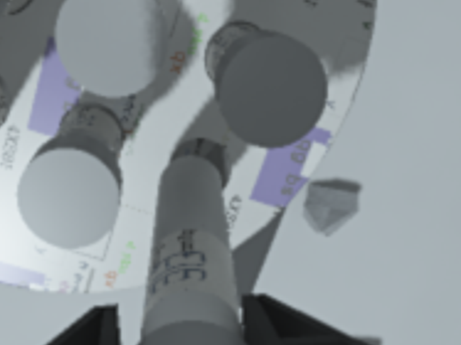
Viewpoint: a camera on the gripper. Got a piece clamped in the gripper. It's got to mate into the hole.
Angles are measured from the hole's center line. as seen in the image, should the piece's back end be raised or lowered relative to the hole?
it should be raised.

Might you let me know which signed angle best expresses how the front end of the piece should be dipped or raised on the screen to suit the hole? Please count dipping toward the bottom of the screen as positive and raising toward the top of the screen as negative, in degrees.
+2°

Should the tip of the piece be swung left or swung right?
It should be swung left.

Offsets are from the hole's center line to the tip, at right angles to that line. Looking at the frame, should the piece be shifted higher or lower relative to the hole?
Higher

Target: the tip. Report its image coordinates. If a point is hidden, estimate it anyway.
[190, 185]

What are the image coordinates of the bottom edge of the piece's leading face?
[190, 212]

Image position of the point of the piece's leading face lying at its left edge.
[161, 185]

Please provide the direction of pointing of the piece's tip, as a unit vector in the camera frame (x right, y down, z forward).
[0.01, -0.47, 0.88]

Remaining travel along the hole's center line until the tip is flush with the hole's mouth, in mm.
Hard to tell when looking along the axis: probably 0 to 18 mm. A side view would settle it.

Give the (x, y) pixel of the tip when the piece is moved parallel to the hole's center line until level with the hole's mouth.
[188, 175]

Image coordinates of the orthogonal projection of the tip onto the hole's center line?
[202, 180]

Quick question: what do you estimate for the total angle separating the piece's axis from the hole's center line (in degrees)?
3 degrees
